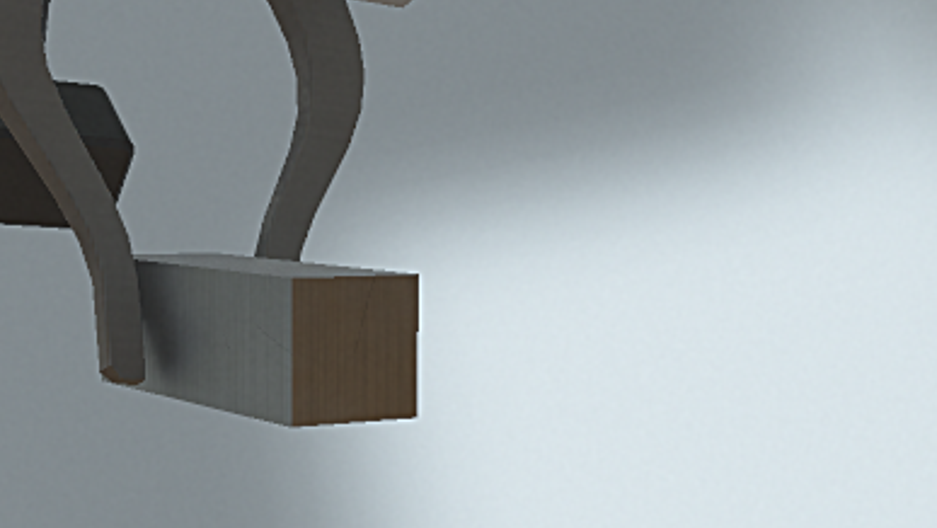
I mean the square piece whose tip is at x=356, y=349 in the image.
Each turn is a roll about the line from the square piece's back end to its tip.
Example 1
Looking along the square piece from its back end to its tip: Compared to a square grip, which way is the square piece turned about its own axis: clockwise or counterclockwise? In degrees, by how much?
clockwise, 6°
